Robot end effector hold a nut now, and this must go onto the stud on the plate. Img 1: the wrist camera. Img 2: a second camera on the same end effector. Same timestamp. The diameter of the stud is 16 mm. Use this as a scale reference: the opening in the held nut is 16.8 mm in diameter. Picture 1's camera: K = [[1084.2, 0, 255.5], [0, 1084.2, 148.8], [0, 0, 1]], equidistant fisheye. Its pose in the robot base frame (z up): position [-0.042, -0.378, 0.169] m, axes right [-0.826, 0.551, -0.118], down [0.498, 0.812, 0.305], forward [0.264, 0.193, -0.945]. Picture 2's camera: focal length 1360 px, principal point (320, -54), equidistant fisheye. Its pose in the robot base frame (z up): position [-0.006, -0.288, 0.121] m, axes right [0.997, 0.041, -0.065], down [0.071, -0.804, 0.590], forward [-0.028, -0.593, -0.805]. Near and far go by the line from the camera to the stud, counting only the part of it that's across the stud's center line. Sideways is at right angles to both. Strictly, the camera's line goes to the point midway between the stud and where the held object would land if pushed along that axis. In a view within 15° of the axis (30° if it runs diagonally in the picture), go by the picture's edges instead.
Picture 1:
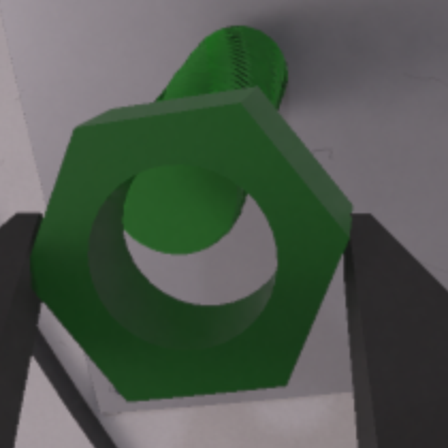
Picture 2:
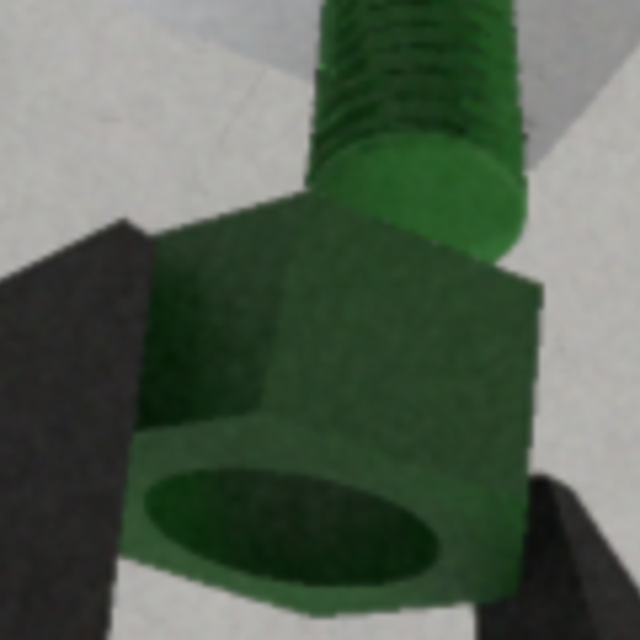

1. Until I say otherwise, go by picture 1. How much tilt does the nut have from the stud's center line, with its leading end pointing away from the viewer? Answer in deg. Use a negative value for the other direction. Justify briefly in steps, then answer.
If it were straight, the nut would be seen about 24° from end-on
It's seen about 16° from end-on
Its rear end leans 24 - 16 = 8° toward the viewer, so its leading end points away from the viewer
=> 8

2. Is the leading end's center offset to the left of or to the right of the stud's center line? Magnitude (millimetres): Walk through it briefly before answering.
Leading end at (205, 224), stud at (172, 192)
Gap along the axis ≈ 11.7 mm
Pushed straight on, it lands at (222, 184)
Its miss has a component of 41.7 px to the right
Scale that way ≈ 9.1 px/mm
Offset = 41.7 / 9.1 = 4.6 mm
=> 4.6 mm right

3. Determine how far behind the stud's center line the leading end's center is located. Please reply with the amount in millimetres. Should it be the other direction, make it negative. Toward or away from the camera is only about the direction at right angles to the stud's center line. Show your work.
Picture 1: leading end at (205, 224), stud at (172, 192)
Picture 2: leading end at (328, 331), stud at (415, 220)
Let g be the gap along the axis, d the offset away from picture 1's camera, and s the offset to the right in picture 1
s ≈ 4.6 mm
In picture 1 it looks 1.1 mm out along the axis: 0.39 g + 0.92 d - 0.04 s = 1.1
In picture 2 it looks 6.9 mm out along the axis: 0.74 g - 0.3 d - 0.6 s = 6.9
Solving: g = 11.6 mm, d = -3.5 mm
=> -3.5

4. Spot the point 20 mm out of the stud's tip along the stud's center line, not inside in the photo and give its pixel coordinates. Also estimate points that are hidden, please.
(131, 265)

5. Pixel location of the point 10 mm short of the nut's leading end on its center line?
(188, 249)

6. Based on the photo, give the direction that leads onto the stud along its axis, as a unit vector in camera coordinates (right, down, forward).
[0.12, -0.30, 0.95]

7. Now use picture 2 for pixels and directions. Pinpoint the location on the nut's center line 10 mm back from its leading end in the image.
(301, 477)

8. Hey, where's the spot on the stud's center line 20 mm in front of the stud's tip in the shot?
(409, 470)

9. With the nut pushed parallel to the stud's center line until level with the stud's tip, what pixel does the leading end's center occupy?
(338, 193)

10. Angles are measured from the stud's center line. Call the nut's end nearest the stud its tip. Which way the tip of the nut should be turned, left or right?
It should be turned to the left.

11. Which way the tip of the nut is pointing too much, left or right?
It points too much to the right.
